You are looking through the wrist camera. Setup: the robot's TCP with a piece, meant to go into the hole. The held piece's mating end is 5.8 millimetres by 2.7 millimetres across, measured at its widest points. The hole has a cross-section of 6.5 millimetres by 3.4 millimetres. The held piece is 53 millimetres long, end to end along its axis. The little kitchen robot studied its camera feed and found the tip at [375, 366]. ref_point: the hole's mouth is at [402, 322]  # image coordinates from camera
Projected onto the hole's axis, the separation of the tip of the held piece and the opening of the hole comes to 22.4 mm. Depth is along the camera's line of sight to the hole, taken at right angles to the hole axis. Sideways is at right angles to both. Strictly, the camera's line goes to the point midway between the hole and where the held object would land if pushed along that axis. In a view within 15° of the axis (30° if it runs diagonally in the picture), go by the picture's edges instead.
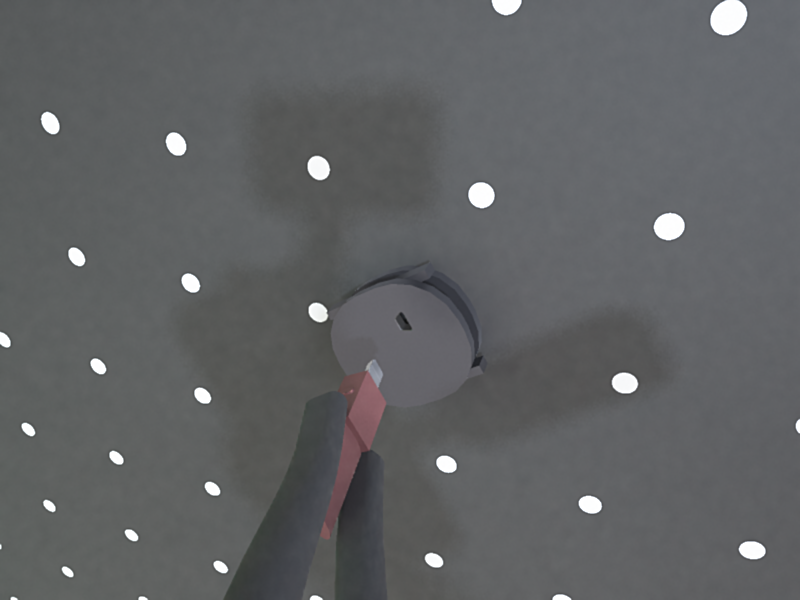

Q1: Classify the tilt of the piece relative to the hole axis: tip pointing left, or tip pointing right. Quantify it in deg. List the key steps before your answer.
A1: Tip at [375, 366]
30 mm back along its center line: [344, 440]
If it were straight, that would be at [331, 431]
The difference has a component of 16.2 px right
At about 4.17 px/mm, that's 16.2 / 4.17 = 3.9 mm
Its rear end leans asin(3.9 / 30) = 7° that way, so its tip points left
Final answer: 7 degrees left

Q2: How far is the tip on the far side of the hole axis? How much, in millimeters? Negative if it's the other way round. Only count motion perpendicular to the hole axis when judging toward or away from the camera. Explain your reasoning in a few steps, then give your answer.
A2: Tip at [375, 366], hole at [402, 322]
Gap along the axis ≈ 22.4 mm
Pushed straight in, it lands at [400, 328]
Its miss has a component of 5.9 px to the far side
Scale that way ≈ 2.68 px/mm
Offset = 5.9 / 2.68 = 2.2 mm
Final answer: +2.2

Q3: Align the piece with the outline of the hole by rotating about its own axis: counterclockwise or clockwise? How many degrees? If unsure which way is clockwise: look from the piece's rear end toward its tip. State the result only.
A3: 7 degrees counterclockwise
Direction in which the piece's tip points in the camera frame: [0.21, -0.51, 0.83]
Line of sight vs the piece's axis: 40 degrees
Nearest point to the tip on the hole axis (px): [377, 360]
